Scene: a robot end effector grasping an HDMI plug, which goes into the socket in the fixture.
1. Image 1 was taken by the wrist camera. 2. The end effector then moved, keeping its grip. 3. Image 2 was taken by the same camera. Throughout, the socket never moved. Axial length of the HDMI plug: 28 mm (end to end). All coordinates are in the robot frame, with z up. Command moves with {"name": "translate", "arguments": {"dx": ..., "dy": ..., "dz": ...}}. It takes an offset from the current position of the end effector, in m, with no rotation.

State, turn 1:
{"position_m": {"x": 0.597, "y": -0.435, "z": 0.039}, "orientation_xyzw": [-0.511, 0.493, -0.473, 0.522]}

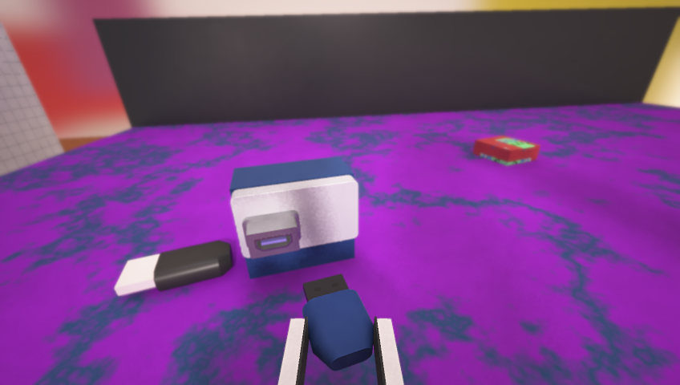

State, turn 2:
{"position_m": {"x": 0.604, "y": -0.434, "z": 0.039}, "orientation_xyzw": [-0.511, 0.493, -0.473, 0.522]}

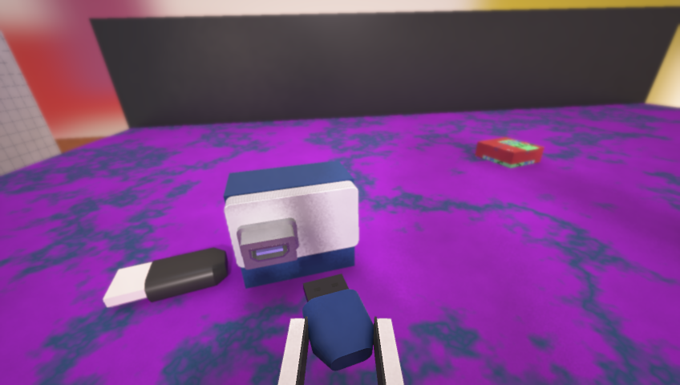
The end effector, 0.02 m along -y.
{"name": "translate", "arguments": {"dx": 0.000, "dy": -0.020, "dz": 0.000}}
